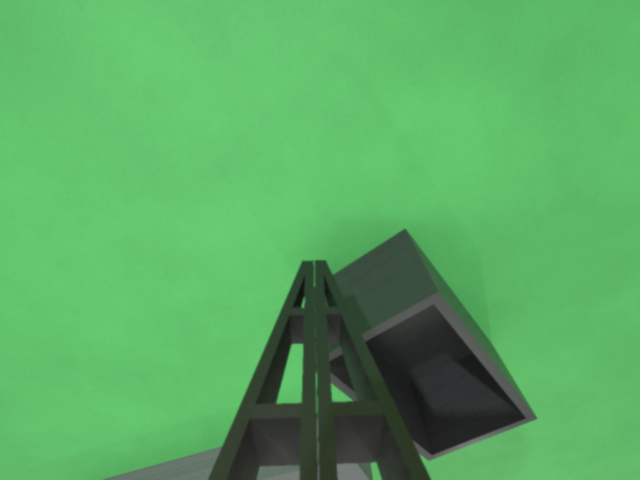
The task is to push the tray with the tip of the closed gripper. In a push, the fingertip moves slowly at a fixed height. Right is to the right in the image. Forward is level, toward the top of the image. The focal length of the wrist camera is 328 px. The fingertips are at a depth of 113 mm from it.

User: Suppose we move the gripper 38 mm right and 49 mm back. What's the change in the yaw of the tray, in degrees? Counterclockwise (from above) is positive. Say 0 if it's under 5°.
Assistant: 0
